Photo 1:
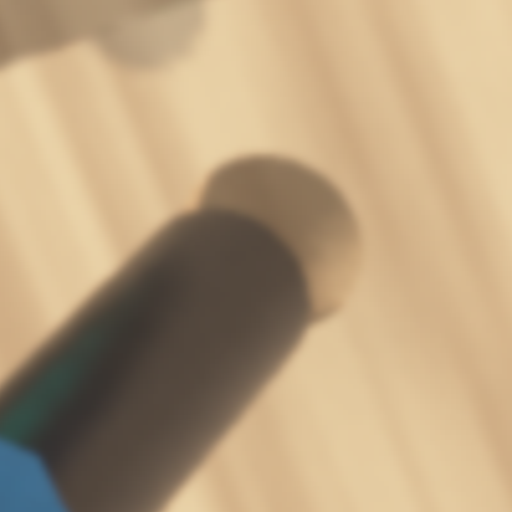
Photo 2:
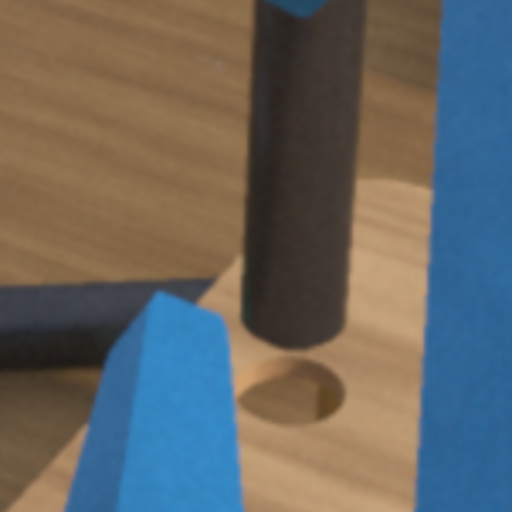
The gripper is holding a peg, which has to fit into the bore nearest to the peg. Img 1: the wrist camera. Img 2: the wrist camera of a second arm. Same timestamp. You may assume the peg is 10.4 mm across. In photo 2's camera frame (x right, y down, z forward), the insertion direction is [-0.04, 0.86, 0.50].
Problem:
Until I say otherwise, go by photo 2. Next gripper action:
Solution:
It's lined up and straight, so guide it straight in.
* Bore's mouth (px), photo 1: [271, 243]
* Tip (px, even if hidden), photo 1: [228, 288]
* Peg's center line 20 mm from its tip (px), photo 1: [100, 427]
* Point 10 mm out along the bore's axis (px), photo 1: [214, 305]
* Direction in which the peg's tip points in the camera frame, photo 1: [0.43, -0.38, 0.82]
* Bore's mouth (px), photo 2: [290, 390]
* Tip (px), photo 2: [292, 326]
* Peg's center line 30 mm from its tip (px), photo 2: [307, 63]
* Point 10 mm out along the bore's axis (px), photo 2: [294, 308]
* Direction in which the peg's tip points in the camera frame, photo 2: [-0.04, 0.86, 0.50]
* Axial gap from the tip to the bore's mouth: 8 mm
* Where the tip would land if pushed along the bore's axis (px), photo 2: [289, 389]
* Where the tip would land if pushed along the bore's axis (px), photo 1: [271, 241]
